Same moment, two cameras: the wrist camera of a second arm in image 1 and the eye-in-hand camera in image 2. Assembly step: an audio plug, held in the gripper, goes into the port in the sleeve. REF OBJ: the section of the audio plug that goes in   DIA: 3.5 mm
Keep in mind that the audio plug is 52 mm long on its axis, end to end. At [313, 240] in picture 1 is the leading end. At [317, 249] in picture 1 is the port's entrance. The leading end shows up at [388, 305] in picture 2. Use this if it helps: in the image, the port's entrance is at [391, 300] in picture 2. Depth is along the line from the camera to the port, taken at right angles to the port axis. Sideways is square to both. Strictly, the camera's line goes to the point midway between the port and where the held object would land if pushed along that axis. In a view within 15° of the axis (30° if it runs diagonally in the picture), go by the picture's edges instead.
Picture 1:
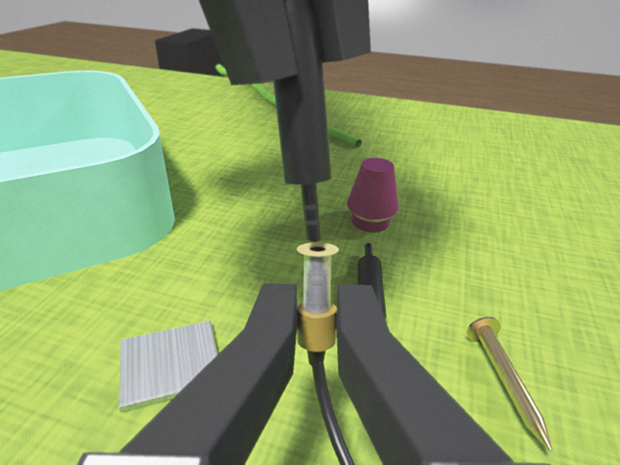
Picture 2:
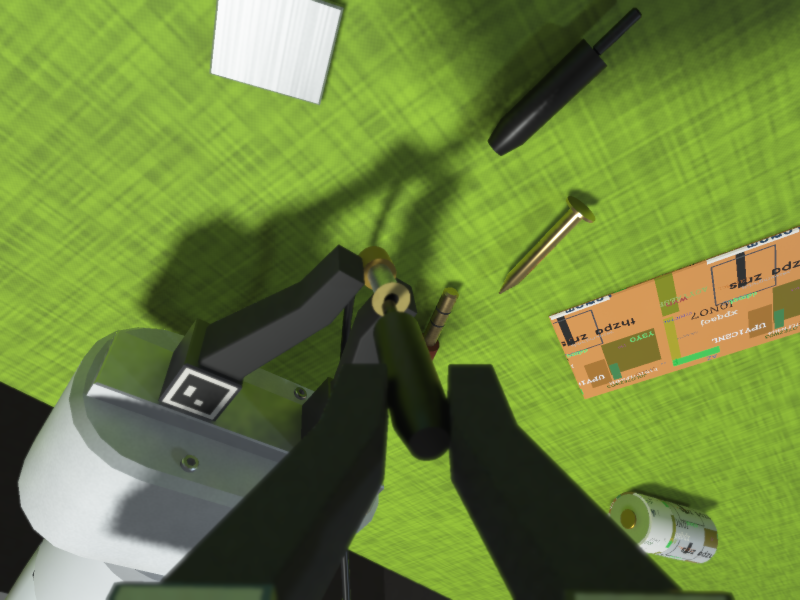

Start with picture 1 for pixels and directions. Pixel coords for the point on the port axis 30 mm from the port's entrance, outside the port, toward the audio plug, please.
[319, 114]

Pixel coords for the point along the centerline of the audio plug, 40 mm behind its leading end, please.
[295, 51]

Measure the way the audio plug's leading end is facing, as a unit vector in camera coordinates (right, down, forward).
[0.09, 0.95, 0.29]

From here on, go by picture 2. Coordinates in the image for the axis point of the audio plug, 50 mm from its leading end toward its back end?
[426, 435]

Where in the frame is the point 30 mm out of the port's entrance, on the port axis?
[423, 368]

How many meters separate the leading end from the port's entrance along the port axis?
0.0024 m

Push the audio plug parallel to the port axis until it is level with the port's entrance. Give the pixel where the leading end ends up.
[386, 301]

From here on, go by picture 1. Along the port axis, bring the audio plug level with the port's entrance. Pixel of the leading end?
[313, 250]

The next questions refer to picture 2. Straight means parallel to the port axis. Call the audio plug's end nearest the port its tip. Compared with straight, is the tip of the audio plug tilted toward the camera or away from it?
The tip is tilted 5° away from the camera.

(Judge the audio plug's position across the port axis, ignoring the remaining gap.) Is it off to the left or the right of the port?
left

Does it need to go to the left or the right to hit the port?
right

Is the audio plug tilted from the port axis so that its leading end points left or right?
Right

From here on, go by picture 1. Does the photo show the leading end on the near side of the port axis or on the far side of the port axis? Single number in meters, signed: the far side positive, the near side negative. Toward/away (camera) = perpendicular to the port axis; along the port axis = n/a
-0.0009

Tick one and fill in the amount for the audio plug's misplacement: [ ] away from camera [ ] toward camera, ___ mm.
Toward camera, 0.9 mm
